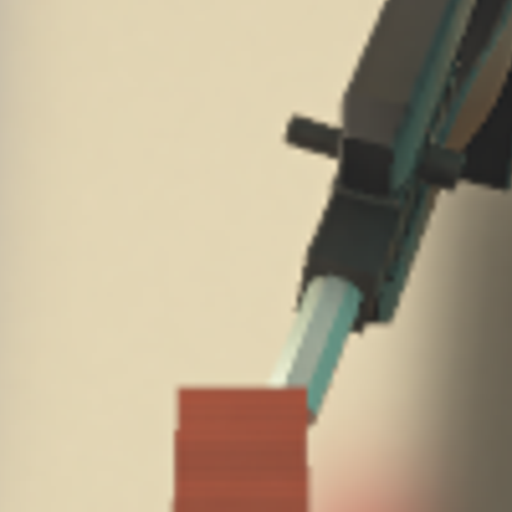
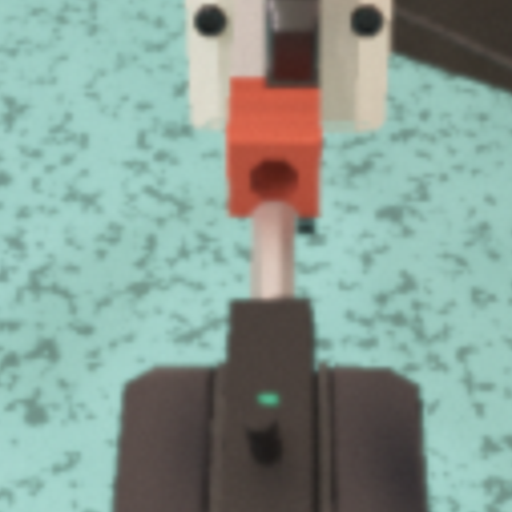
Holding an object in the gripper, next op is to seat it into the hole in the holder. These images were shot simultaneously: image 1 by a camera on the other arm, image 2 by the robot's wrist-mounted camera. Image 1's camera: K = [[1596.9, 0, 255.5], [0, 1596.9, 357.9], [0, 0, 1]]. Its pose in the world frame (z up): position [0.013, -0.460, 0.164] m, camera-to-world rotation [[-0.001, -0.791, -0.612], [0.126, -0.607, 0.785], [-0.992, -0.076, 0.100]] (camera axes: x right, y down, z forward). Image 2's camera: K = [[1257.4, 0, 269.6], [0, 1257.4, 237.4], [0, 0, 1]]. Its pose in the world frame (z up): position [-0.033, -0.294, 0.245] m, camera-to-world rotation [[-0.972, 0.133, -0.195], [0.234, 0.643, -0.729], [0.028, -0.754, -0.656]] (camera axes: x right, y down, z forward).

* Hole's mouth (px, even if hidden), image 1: (242, 420)
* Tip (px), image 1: (288, 412)
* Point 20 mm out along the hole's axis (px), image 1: (243, 203)
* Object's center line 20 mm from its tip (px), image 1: (370, 206)
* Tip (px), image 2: (274, 214)
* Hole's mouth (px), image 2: (273, 180)
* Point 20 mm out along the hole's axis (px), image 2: (272, 318)
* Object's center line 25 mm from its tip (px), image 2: (270, 466)
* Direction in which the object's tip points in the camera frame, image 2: [0.01, -0.79, 0.61]
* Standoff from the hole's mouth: 0.7 mm
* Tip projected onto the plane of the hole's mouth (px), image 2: (274, 210)
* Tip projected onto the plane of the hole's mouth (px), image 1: (288, 420)

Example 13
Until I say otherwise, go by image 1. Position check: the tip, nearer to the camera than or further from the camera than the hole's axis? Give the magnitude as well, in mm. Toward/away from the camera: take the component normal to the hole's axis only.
Further, 0.1 mm

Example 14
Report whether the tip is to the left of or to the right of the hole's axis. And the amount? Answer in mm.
Right, 3.1 mm

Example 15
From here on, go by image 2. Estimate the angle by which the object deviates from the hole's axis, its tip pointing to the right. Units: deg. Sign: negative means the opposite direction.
0
